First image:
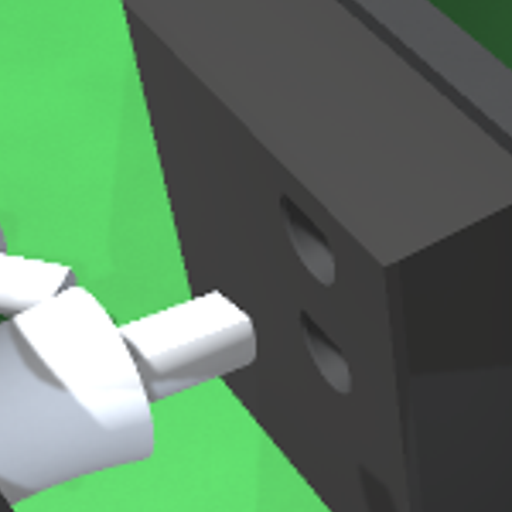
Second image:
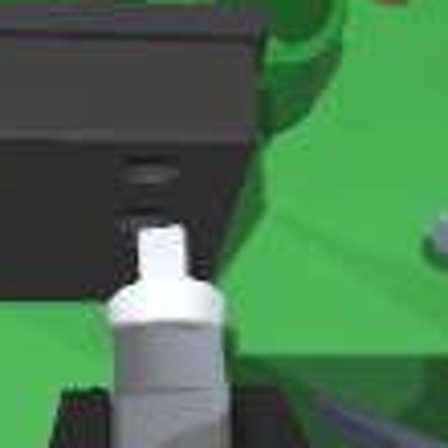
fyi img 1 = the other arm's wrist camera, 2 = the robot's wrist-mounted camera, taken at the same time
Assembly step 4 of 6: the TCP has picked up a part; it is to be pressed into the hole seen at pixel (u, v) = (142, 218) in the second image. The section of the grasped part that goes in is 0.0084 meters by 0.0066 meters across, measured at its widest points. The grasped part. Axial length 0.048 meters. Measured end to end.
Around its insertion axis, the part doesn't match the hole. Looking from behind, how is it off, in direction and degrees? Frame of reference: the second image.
Counter-clockwise by 13°

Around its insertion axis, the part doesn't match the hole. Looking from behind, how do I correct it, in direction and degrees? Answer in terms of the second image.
Clockwise by 13°

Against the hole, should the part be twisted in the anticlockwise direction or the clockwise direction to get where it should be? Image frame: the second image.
clockwise

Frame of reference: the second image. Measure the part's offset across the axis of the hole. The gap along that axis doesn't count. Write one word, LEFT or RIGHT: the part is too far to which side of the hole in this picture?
RIGHT

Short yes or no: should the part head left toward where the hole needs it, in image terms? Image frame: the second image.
Yes

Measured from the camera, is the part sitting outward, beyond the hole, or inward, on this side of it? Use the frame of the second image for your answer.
Inward

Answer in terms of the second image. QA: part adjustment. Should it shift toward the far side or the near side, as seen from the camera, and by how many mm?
Far side, 11.9 mm

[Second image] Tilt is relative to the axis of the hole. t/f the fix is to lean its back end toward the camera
false
